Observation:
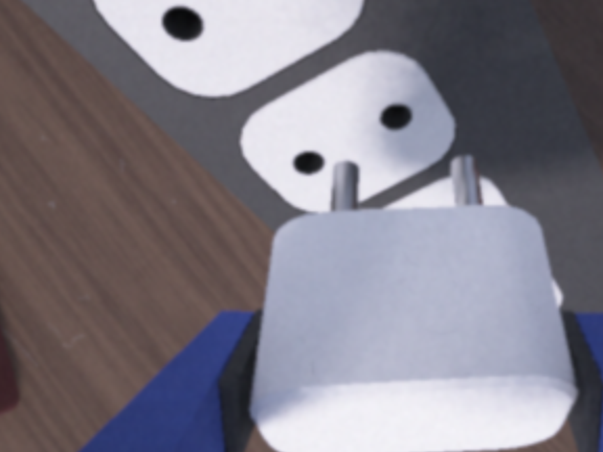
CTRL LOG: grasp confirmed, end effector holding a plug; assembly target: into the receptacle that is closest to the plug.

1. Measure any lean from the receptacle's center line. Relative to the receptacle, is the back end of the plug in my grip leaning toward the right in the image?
No

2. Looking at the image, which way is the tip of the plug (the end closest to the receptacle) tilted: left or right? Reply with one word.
right

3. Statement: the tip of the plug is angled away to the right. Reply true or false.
true

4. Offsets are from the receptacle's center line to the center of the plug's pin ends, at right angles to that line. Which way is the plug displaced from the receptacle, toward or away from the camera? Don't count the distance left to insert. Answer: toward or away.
toward

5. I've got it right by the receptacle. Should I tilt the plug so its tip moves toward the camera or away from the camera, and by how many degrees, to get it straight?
Tip away from the camera, 8°

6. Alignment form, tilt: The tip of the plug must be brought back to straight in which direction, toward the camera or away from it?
The tip must be brought back 8° away from the camera.

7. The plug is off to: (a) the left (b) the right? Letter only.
b

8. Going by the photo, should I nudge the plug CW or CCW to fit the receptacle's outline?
Nudge it 26° CCW.

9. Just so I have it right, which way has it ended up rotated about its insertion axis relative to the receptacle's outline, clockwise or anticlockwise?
Clockwise

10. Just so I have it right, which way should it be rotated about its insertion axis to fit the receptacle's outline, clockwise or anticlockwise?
Anticlockwise
